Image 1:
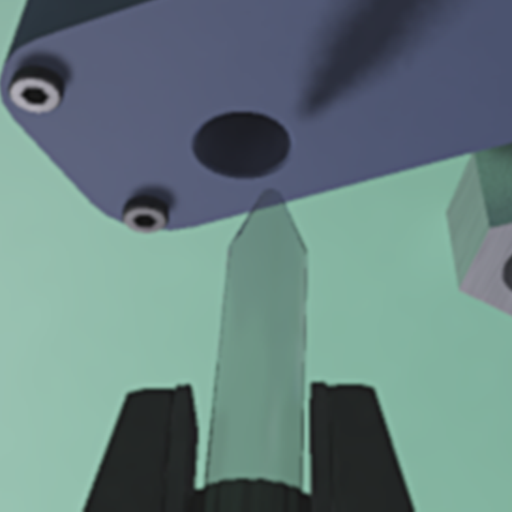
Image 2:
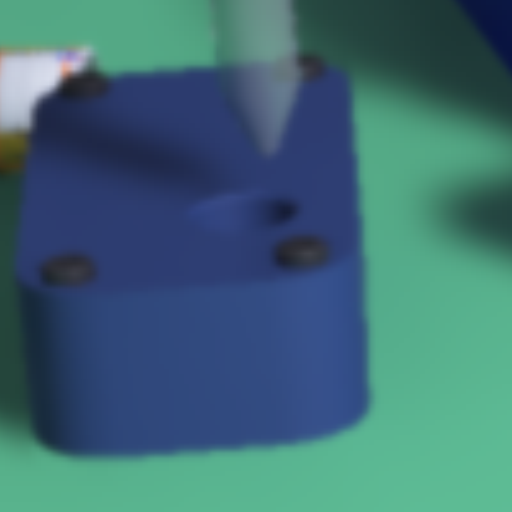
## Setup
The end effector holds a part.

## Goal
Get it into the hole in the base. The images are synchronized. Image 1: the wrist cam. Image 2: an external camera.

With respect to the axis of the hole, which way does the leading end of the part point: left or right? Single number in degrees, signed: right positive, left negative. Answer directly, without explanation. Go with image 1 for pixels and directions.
2

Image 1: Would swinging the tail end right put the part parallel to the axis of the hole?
Yes

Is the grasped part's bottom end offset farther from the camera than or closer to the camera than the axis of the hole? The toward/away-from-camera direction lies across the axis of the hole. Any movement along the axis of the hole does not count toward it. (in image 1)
Farther

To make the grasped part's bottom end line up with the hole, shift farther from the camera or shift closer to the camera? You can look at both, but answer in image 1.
Closer

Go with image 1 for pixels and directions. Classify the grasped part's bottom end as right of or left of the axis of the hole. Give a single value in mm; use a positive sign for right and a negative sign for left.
3.3

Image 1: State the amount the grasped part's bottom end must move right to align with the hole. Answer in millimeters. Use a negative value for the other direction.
-3.3
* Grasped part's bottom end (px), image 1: (271, 194)
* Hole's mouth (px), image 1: (243, 146)
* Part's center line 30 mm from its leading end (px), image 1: (253, 493)
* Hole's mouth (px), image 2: (243, 212)
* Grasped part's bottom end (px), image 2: (265, 151)
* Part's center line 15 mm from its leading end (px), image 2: (252, 13)
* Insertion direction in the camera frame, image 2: [0.08, 0.92, 0.38]
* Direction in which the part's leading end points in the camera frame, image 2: [0.08, 0.91, 0.42]
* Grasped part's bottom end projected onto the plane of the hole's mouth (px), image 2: (270, 202)
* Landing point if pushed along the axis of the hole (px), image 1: (272, 155)

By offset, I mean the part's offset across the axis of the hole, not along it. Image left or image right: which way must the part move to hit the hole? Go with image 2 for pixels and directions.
Image left

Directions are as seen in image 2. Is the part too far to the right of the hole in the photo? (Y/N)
Y

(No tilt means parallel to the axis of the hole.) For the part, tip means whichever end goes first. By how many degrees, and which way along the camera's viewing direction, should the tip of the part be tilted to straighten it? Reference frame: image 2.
2° toward the camera
